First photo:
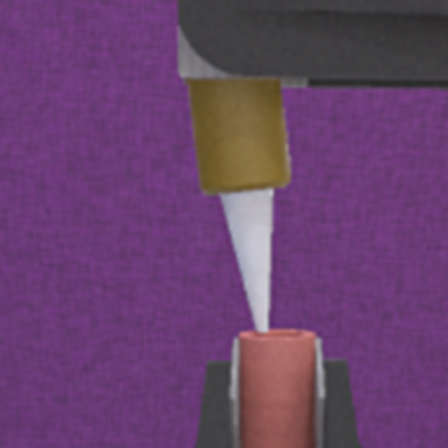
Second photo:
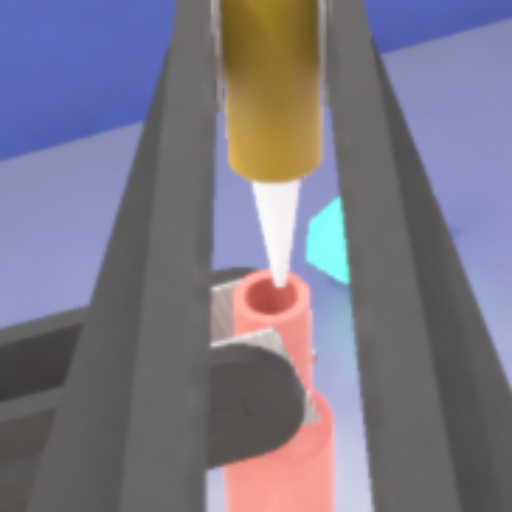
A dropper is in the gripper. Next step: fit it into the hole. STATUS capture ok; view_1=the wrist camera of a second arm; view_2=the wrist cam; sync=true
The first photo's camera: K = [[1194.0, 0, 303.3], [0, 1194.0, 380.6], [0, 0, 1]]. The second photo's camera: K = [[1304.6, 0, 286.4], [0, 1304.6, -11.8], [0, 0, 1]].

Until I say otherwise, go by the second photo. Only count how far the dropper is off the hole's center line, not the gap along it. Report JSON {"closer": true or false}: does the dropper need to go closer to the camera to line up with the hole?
{"closer": true}
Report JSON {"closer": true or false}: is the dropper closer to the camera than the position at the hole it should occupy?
{"closer": false}
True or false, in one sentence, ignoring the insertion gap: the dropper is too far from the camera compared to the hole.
True, it is too far from the camera.
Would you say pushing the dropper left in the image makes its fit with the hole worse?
No
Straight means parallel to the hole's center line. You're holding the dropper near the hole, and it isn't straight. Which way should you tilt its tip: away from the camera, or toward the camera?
away
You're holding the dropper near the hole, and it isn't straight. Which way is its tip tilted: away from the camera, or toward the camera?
toward
